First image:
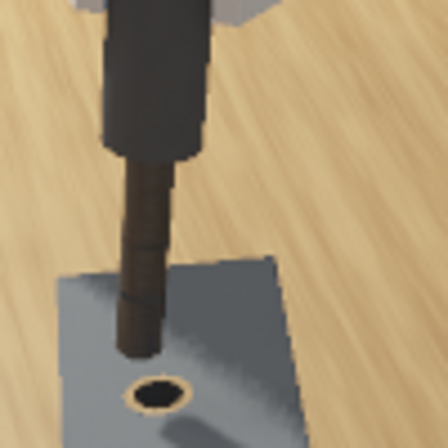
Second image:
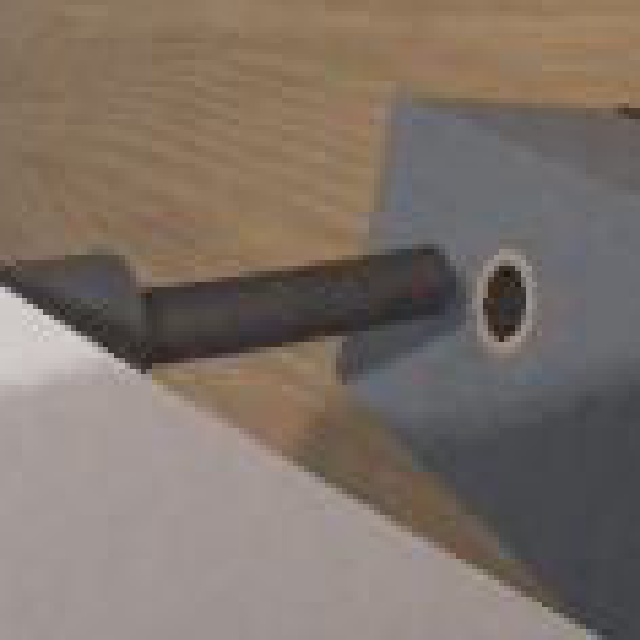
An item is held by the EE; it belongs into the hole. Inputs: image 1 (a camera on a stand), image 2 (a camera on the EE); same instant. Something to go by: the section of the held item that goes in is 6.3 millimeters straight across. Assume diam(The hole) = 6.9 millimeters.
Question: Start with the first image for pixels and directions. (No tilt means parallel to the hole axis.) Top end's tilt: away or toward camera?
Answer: away

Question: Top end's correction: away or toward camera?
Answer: toward

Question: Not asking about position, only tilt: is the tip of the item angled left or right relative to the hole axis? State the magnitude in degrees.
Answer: left, 10 deg

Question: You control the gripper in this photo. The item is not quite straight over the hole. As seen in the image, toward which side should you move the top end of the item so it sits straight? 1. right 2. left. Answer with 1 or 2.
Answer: 2
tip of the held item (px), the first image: [138, 353]
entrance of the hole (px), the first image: [158, 394]
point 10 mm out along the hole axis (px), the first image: [150, 332]
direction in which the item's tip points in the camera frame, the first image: [-0.12, 0.78, 0.61]
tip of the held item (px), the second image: [441, 278]
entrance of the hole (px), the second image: [504, 302]
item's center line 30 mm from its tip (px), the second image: [120, 331]
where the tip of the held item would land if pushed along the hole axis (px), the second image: [507, 279]
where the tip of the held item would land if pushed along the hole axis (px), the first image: [144, 398]

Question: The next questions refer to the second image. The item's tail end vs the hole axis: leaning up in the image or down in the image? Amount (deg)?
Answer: down, 10 deg
